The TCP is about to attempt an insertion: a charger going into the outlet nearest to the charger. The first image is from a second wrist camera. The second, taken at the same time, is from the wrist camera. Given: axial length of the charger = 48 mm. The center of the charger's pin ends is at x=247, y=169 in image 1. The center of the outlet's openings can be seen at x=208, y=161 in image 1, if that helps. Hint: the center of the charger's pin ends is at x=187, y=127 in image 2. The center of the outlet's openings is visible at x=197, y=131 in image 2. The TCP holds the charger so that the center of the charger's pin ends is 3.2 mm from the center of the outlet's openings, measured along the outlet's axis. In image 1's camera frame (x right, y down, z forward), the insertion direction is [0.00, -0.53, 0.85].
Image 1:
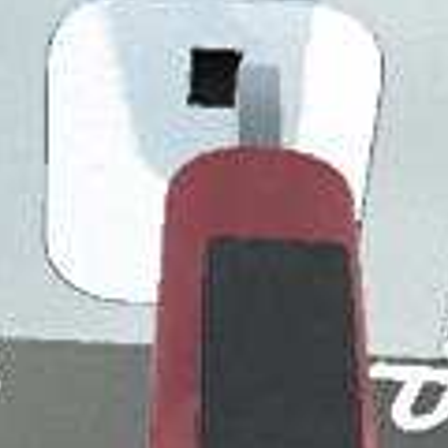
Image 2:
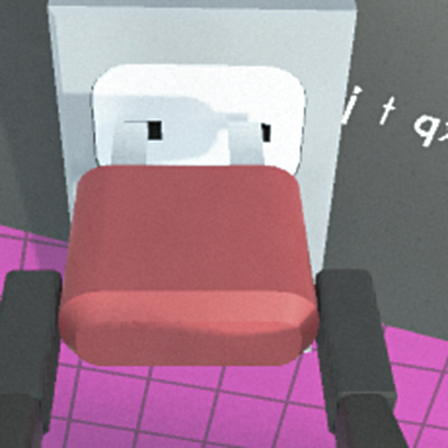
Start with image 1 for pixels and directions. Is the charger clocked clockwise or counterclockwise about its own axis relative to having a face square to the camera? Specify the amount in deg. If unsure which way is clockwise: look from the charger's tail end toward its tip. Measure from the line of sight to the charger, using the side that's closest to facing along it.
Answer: clockwise, 5°
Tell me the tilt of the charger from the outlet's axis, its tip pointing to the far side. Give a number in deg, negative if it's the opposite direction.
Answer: -2
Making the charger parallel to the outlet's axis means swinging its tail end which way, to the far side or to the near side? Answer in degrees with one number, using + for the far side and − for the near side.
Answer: -2
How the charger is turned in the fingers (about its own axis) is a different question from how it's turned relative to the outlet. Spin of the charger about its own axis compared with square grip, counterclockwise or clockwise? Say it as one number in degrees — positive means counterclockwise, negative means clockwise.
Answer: 0
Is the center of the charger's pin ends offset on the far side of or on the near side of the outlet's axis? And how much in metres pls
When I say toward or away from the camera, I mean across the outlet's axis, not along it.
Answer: near side, 0.0017 m
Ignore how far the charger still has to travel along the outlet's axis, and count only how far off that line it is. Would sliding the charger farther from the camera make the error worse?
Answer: No
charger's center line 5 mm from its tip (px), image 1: x=248, y=204
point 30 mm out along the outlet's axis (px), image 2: x=194, y=251
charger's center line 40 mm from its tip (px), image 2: x=188, y=301
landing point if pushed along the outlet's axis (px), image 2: x=188, y=116
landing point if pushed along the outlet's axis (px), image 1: x=247, y=149
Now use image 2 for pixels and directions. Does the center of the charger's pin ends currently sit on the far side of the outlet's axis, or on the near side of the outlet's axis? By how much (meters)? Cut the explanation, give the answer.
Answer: near side, 0.0040 m
